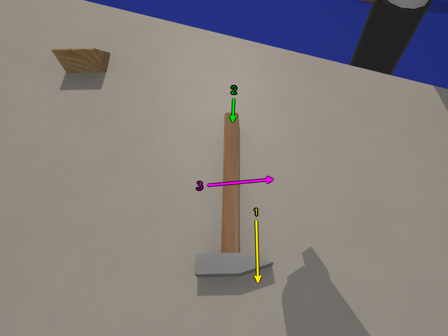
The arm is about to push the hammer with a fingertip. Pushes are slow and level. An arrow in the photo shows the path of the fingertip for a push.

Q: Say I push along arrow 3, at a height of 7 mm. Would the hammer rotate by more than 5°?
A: Yes
